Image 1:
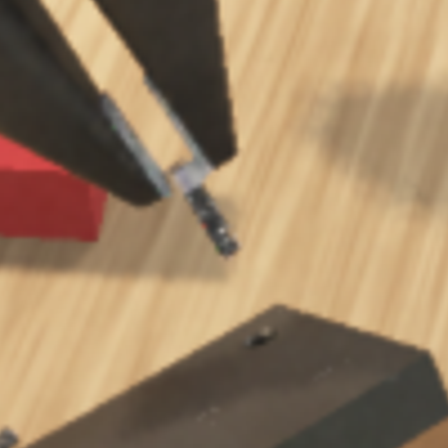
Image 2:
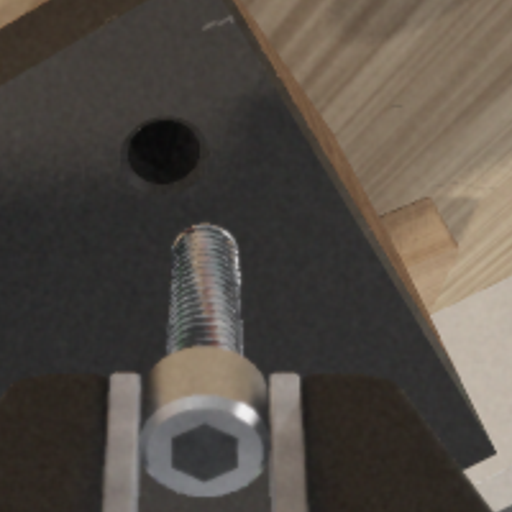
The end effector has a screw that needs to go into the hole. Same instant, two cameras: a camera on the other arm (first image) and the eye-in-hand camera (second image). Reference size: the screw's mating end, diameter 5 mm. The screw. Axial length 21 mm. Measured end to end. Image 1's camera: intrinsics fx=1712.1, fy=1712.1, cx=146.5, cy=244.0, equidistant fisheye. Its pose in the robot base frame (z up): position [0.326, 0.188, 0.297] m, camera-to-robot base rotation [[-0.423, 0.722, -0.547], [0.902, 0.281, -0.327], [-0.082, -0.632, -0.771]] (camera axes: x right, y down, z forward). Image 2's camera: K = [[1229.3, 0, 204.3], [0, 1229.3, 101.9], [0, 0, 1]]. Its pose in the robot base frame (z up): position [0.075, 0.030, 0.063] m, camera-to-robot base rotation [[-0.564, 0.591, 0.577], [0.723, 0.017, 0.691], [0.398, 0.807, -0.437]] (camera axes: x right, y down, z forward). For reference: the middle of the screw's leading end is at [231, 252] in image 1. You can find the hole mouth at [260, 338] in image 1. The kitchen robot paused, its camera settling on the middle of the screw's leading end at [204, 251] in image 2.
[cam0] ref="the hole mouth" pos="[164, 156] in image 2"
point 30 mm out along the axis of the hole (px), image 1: [202, 205]
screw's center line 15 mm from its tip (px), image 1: [193, 189]
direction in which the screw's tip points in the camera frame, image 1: [0.51, 0.83, 0.24]
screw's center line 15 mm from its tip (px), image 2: [204, 384]
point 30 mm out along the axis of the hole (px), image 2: [209, 373]
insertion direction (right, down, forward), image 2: [-0.13, -0.44, 0.89]
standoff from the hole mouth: 18.4 mm
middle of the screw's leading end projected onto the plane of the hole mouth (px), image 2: [177, 136]
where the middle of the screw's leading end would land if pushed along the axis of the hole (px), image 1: [265, 332]
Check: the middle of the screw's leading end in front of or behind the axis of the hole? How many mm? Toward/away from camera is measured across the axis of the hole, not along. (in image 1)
behind, 1.7 mm
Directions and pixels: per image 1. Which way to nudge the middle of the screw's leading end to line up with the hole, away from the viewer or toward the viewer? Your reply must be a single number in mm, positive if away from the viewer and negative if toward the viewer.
-1.7
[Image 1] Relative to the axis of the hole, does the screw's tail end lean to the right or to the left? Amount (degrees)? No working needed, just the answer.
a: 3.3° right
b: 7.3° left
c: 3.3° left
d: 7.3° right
b
